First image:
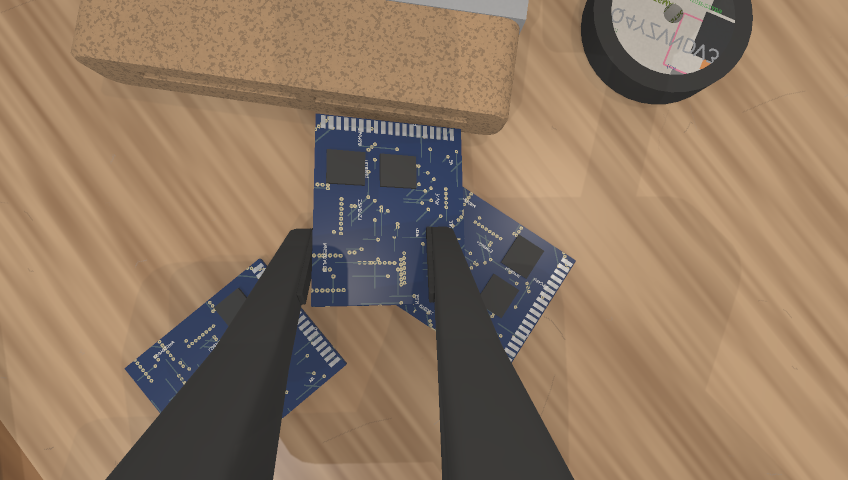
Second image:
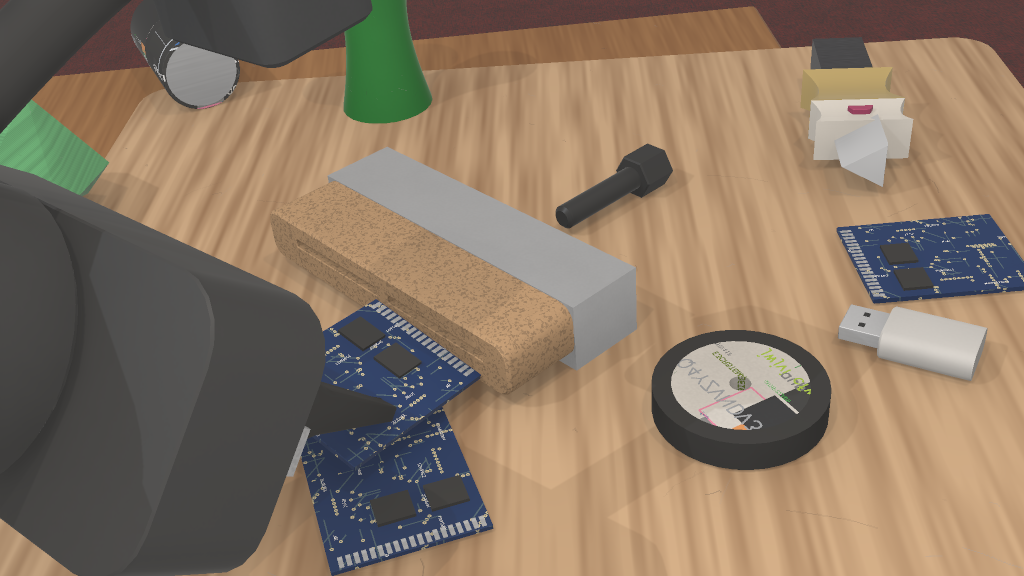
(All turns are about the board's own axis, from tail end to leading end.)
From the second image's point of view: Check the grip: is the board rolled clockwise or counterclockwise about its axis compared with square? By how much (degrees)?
clockwise, 14 degrees

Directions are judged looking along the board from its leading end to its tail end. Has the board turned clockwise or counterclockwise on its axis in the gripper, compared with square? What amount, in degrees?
counterclockwise, 14 degrees

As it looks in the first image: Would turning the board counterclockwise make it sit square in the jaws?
yes
